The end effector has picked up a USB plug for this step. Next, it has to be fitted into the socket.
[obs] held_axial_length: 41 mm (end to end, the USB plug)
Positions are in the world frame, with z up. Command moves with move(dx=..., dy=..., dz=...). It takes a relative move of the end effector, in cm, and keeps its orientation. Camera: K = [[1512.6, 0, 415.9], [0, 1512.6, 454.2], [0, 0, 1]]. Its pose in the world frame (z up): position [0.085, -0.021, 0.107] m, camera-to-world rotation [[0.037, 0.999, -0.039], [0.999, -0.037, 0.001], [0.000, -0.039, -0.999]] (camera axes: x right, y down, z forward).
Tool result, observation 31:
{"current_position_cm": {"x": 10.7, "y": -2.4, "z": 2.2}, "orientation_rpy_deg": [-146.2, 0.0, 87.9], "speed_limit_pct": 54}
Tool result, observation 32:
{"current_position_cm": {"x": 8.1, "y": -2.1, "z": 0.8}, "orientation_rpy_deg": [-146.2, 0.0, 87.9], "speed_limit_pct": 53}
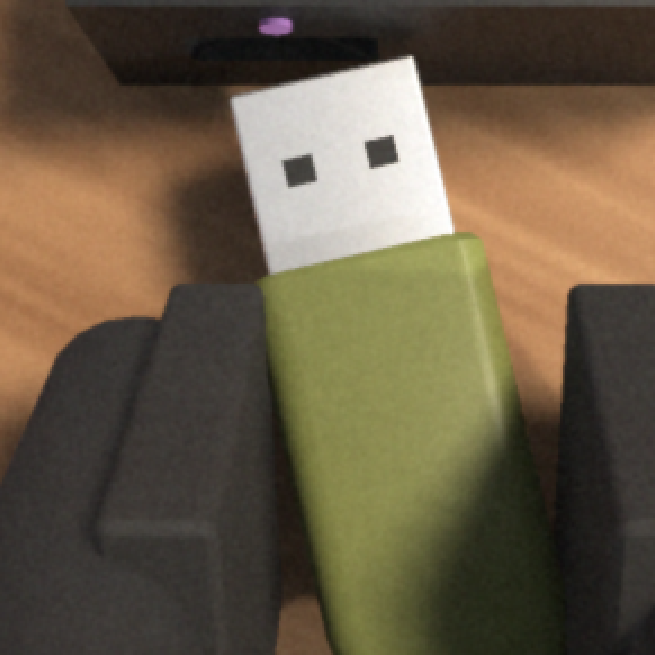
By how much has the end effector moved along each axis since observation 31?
{"x": -2.6, "y": 0.3, "z": -1.4}
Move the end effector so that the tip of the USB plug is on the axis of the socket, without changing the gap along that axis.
move(dx=0.0, dy=-0.3, dz=0.0)
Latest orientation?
[-146.2, 0.0, 87.9]
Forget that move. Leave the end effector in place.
move(dx=0.0, dy=0.0, dz=0.0)
